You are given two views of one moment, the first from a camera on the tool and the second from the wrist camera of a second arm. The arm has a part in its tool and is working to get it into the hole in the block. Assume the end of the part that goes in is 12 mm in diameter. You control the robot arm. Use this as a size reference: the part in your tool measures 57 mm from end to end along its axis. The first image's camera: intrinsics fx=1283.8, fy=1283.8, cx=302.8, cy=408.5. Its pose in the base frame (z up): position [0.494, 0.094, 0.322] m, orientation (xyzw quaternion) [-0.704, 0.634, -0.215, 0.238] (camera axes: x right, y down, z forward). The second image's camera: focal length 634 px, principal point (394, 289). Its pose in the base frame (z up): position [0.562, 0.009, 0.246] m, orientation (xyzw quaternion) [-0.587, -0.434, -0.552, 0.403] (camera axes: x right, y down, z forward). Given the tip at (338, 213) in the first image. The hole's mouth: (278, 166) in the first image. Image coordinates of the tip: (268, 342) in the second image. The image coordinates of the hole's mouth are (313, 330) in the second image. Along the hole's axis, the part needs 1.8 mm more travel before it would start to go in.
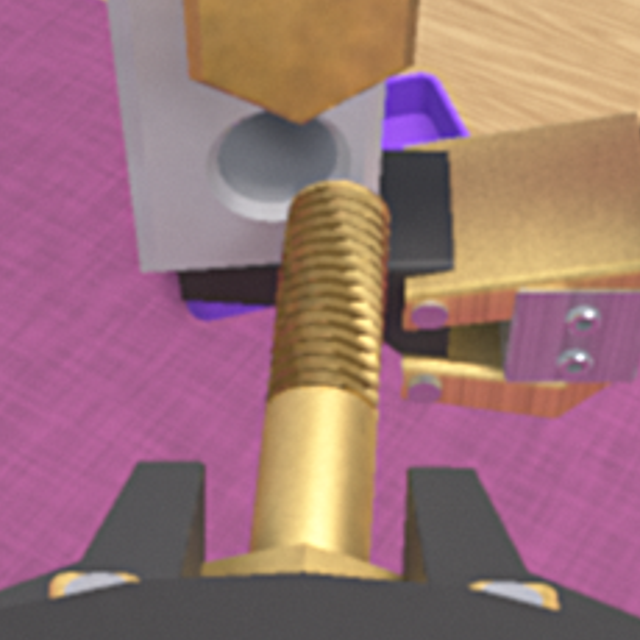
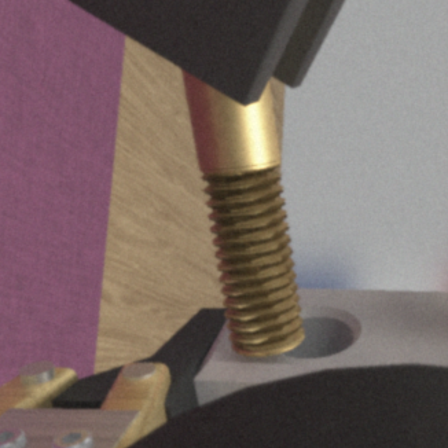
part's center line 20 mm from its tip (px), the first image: (326, 355)
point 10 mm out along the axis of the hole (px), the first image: (287, 229)
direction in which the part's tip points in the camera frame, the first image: [0.08, -0.83, 0.55]
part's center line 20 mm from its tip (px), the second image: (248, 220)
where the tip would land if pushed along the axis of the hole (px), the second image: (269, 352)
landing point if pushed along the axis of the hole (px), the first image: (336, 202)

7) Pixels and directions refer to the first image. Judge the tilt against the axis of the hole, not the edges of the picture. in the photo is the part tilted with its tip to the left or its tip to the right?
right

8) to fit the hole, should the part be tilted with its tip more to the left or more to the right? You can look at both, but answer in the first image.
left

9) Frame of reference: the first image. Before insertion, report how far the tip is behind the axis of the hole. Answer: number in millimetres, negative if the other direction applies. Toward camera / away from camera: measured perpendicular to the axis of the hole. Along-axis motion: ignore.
7

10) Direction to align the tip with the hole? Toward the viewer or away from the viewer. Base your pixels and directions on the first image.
toward

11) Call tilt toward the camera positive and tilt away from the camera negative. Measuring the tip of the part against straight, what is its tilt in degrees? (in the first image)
+4°

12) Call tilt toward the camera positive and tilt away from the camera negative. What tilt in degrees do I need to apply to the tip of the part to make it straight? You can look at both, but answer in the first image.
-4°
